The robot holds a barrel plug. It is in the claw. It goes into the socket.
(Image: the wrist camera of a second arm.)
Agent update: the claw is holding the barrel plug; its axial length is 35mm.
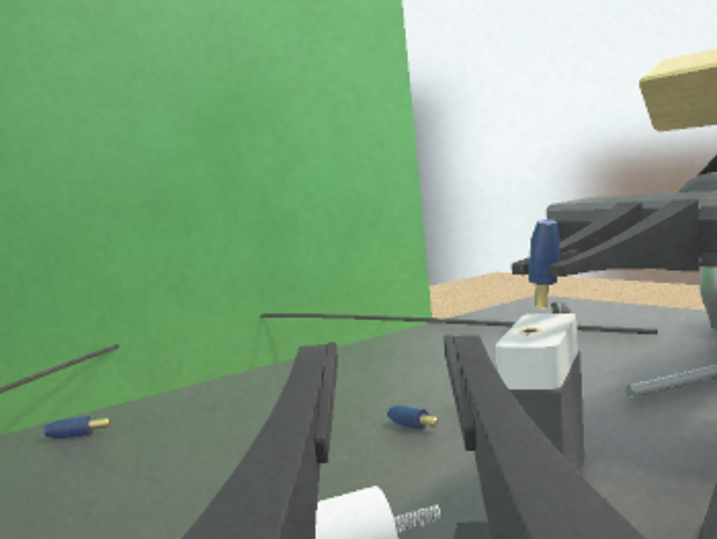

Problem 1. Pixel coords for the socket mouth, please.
(530, 330)

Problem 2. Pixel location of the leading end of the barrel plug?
(540, 307)

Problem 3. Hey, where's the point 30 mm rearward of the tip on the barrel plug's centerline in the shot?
(545, 233)

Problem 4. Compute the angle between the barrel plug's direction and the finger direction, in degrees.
91°

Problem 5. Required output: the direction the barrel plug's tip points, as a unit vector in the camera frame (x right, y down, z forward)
[-0.03, 0.92, 0.40]

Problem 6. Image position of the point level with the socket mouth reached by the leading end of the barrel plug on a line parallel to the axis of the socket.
(542, 329)

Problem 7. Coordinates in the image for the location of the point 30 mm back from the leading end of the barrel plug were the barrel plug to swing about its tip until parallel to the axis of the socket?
(536, 232)

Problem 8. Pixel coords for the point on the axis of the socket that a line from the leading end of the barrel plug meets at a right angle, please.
(529, 308)

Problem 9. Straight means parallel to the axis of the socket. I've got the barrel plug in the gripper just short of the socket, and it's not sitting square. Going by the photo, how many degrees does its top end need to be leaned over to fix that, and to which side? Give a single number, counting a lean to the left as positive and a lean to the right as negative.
6°

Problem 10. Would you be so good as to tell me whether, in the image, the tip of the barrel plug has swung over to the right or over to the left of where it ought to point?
It has swung 6° over to the left.

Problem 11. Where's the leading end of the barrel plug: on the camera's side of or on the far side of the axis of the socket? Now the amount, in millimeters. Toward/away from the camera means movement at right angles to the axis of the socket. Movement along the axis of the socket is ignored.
Can't tell exactly from this view: somewhere between 4.0 mm to the camera's side and 12.0 mm to the far side. A closer look or another angle would help.
